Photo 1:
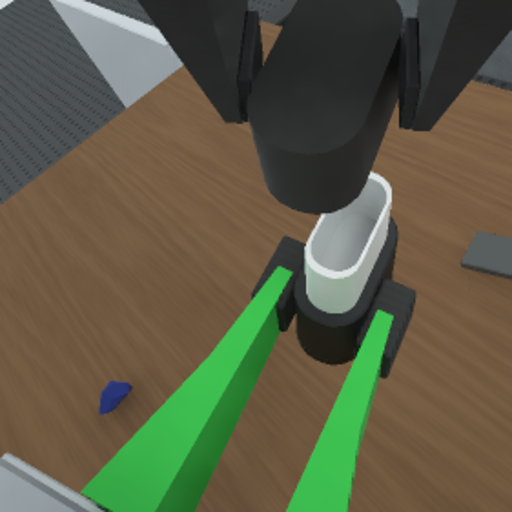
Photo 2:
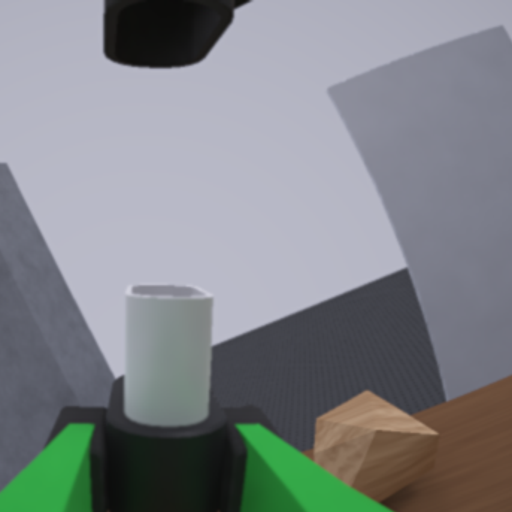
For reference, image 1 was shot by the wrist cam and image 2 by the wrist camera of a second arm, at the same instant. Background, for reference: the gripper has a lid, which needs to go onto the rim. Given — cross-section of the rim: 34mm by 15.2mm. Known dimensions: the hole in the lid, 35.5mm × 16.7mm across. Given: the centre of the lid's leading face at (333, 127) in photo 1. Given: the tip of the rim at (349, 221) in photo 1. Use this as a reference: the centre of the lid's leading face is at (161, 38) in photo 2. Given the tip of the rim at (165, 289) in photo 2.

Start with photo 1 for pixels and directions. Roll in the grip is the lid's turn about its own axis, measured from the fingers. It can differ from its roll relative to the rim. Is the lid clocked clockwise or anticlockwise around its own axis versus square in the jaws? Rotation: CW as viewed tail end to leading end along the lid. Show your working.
Across its leading end, its midline runs from (286, 114) to (381, 142)
Square in the fingers, that would run from (282, 127) to (384, 128)
So it's rolled about 18° clockwise
So: Clockwise

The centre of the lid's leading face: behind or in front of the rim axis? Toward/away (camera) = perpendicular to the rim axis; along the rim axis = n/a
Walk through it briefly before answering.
Photo 1: leading end at (333, 127), rim at (349, 221)
Photo 2: leading end at (161, 38), rim at (165, 289)
Let g be the gap along the axis, d the offset away from photo 1's camera, and s the offset to the right in photo 1
s ≈ -4.6 mm
In photo 1 it looks 18.9 mm out along the axis: 0.51 g + 0.86 d + 0.02 s = 18.9
In photo 2 it looks 47.7 mm out along the axis: 1.0 g + 0.06 d + 0.03 s = 47.7
Solving: g = 48.2 mm, d = -6.5 mm
So: In front

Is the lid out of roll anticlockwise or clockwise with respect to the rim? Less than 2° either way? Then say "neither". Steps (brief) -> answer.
Across its leading end, its midline runs from (286, 114) to (381, 142)
Matched to the rim, that would run from (287, 111) to (380, 145)
So it's rolled about 4° anticlockwise
So: Anticlockwise

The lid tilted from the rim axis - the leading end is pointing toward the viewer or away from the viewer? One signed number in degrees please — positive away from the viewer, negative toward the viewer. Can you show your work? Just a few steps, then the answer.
If it were straight, the lid would be seen about 38° from end-on
It's seen about 32° from end-on
Its tail end leans 38 - 32 = 6° toward the viewer, so its leading end points away from the viewer
So: 6

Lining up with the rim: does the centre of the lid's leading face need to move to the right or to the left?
Right

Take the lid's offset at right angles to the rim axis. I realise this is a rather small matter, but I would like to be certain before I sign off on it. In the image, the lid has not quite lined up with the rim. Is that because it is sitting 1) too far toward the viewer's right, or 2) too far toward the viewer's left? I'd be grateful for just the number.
2

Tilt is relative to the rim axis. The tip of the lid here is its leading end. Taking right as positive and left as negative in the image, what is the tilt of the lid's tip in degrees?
3°

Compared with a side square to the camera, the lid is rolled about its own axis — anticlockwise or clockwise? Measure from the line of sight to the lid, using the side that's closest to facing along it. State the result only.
Clockwise

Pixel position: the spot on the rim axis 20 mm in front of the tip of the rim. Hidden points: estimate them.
(351, 179)

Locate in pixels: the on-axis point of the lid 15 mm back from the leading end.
(330, 86)

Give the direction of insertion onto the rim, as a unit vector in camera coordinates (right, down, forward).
[-0.01, 0.65, 0.76]

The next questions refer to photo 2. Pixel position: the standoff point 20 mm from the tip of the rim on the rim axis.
(167, 187)

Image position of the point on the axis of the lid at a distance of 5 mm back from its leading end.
(161, 16)

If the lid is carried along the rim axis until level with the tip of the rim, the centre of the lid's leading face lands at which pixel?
(158, 292)

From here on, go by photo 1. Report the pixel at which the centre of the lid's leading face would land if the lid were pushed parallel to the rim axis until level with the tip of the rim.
(331, 242)

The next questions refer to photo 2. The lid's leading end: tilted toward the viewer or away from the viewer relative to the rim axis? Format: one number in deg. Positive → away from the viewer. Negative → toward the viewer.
7

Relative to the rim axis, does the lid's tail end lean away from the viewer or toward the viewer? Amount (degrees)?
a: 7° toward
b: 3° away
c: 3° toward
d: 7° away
a
